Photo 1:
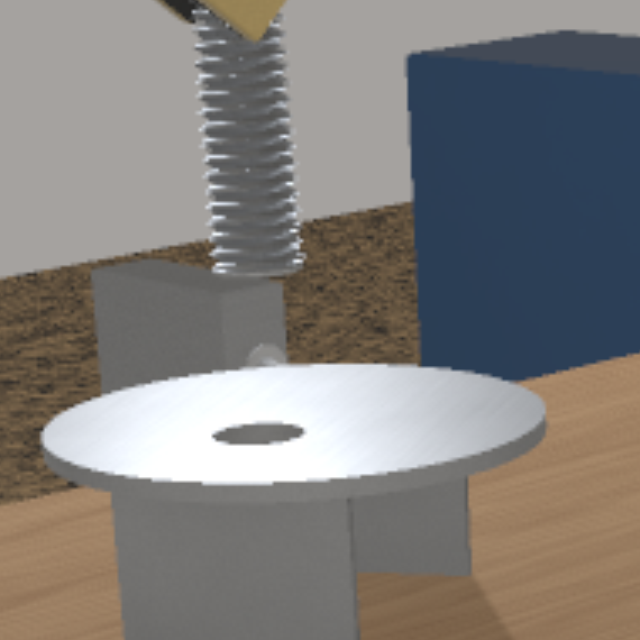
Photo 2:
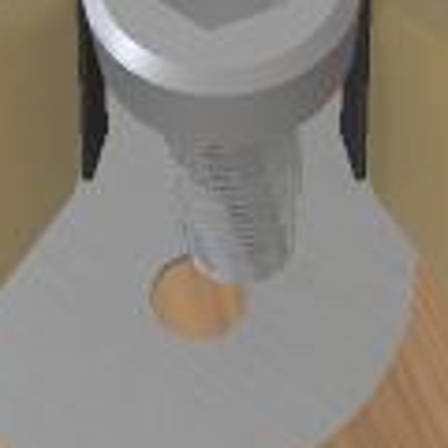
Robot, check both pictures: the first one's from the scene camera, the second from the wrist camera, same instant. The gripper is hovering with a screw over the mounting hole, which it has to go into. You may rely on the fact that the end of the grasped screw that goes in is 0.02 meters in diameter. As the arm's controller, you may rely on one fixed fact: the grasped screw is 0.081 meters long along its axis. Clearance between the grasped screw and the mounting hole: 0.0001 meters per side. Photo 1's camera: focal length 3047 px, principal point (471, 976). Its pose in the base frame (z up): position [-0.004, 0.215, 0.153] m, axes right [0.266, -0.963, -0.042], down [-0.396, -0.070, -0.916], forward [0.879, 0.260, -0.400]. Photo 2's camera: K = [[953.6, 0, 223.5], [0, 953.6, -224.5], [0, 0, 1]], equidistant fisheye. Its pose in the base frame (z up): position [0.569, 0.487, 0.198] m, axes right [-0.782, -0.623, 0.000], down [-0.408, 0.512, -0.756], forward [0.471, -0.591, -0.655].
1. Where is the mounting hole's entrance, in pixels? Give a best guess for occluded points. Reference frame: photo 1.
(259, 433)
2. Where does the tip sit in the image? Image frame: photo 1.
(258, 271)
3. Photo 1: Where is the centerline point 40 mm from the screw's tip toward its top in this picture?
(242, 74)
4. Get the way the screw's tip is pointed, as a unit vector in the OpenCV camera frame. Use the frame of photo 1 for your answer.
[0.06, 0.93, 0.36]
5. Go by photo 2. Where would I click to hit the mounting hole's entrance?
(199, 295)
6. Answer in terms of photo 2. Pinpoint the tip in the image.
(240, 236)
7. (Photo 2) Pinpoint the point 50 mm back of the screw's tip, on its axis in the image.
(230, 102)
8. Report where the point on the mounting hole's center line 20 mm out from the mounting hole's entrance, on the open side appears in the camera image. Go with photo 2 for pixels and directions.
(196, 265)
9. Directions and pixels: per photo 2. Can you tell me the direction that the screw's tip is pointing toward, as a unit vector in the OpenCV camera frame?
[0.04, 0.76, 0.65]
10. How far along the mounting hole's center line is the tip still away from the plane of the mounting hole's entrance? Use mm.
36.3 mm
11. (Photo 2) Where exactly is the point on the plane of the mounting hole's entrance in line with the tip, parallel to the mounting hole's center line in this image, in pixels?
(238, 297)
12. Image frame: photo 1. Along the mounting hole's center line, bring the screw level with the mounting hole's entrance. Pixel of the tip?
(270, 441)
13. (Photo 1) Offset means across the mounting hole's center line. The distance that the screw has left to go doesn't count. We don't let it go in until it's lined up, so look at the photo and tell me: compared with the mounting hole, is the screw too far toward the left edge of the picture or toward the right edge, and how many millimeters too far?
Toward the right edge, 2.3 mm
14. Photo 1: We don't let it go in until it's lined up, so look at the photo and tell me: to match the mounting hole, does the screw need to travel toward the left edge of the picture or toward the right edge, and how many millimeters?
Toward the left edge, 2.3 mm
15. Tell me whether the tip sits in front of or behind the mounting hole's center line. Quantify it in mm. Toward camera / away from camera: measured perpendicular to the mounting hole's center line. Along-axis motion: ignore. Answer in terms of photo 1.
In front, 7.8 mm
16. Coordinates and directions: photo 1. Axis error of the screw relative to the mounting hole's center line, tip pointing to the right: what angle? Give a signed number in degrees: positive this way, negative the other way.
+1
